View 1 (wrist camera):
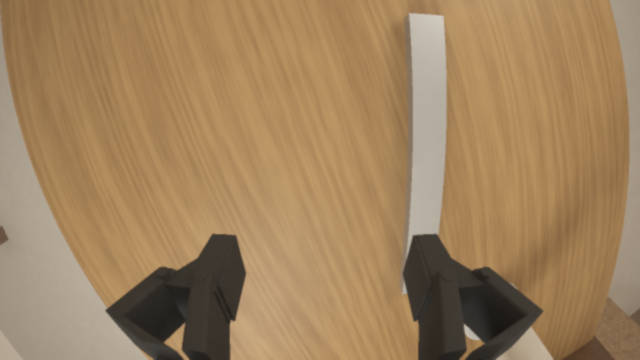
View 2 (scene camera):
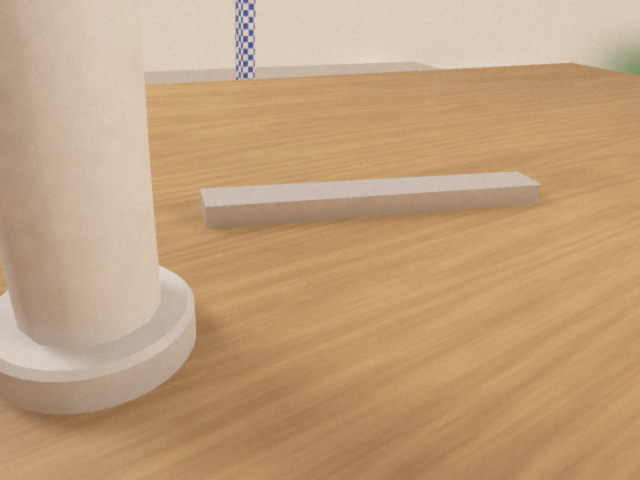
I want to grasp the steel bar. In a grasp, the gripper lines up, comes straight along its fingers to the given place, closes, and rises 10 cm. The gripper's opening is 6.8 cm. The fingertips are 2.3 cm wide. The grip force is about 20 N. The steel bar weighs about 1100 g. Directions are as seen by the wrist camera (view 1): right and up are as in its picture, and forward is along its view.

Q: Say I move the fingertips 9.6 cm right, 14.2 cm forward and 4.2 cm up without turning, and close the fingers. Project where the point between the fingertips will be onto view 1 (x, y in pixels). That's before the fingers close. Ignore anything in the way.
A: (427, 167)

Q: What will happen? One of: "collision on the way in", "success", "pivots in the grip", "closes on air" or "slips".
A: success

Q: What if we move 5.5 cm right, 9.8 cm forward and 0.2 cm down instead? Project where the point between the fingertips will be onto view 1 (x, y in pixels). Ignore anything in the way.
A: (396, 223)

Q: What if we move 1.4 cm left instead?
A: (289, 257)

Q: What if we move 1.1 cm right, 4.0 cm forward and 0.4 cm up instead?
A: (344, 231)

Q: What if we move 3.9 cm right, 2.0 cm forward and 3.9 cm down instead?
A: (399, 317)

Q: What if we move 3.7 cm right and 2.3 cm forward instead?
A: (400, 243)

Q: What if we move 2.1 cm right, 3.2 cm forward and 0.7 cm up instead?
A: (365, 226)

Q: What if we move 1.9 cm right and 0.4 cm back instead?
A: (373, 259)

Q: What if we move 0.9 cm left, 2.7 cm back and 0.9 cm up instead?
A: (294, 250)
